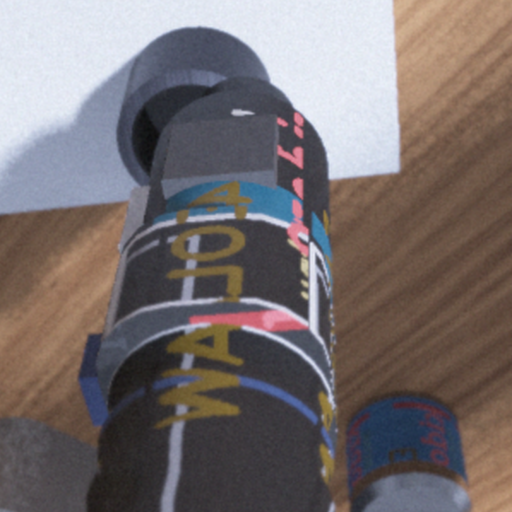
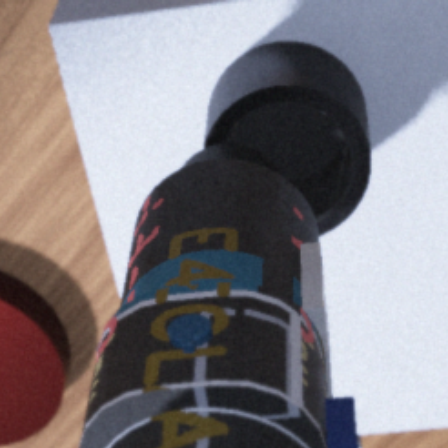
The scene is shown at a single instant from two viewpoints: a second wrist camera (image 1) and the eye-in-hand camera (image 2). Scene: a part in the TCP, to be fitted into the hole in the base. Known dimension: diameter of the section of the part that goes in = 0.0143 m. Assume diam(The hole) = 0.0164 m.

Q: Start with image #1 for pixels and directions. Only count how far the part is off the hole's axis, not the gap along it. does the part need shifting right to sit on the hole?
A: no
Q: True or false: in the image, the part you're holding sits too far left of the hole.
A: False
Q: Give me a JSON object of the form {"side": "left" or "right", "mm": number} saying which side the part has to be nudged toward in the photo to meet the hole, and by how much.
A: {"side": "left", "mm": 6.7}
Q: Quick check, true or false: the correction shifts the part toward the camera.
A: False
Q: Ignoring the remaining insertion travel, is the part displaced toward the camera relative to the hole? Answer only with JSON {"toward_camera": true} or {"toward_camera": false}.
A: {"toward_camera": true}
